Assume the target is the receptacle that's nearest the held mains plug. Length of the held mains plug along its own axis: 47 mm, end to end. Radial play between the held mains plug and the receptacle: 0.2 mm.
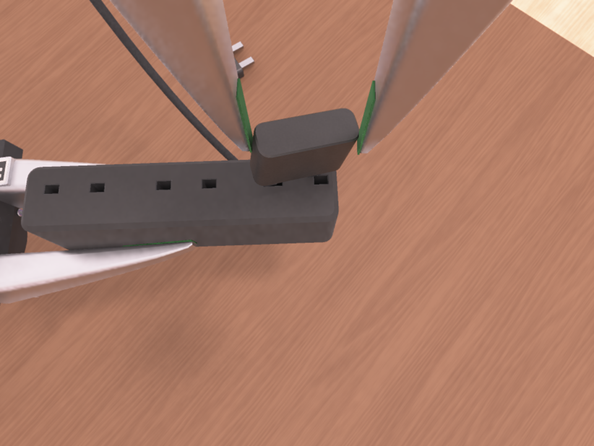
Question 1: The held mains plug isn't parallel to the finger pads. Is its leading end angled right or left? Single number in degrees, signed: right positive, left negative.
-9

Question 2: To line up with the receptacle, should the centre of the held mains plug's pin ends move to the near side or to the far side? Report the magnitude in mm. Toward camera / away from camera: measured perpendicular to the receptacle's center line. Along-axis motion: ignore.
0.7 mm to the near side

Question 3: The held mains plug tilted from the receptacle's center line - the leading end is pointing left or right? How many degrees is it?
9° left

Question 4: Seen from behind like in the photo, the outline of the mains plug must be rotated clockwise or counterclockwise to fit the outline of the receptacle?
clockwise

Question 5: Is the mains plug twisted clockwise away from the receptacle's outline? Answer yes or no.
No

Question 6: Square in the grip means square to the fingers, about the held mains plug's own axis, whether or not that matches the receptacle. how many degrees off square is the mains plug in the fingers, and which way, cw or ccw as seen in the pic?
17° ccw

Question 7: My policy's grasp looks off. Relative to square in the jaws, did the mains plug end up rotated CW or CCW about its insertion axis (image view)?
CCW

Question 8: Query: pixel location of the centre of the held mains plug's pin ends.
(291, 177)

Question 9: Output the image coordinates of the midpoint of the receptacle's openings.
(298, 180)

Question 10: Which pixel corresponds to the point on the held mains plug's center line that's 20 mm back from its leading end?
(297, 160)

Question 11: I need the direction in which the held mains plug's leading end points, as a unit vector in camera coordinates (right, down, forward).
[-0.15, 0.27, 0.95]

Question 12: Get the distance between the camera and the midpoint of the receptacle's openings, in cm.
21.7 cm

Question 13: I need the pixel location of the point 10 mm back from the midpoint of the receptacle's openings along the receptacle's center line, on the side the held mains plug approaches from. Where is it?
(298, 172)

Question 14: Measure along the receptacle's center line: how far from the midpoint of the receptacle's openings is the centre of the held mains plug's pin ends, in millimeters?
2.3 mm

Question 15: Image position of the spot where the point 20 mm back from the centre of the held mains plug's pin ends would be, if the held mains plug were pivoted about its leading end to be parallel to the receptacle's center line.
(290, 160)
